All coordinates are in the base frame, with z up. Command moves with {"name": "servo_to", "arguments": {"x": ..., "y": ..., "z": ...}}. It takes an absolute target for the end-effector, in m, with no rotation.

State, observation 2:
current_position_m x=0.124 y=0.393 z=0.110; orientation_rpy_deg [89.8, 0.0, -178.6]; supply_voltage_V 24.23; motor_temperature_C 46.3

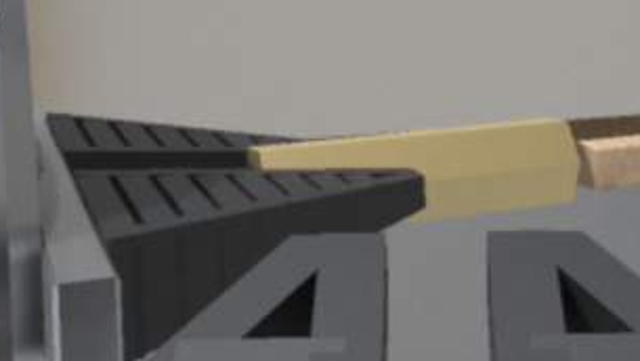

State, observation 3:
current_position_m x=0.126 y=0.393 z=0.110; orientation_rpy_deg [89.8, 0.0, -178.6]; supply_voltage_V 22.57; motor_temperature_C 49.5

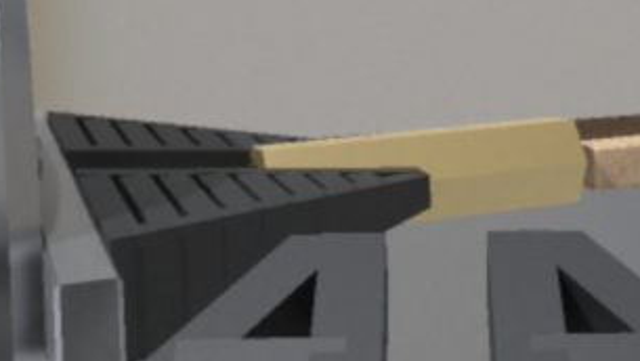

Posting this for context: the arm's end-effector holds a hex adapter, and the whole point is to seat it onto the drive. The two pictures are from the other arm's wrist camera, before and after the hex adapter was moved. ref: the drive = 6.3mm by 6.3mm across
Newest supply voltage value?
22.57 V
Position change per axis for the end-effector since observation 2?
x=0.002 y=0.000 z=0.000
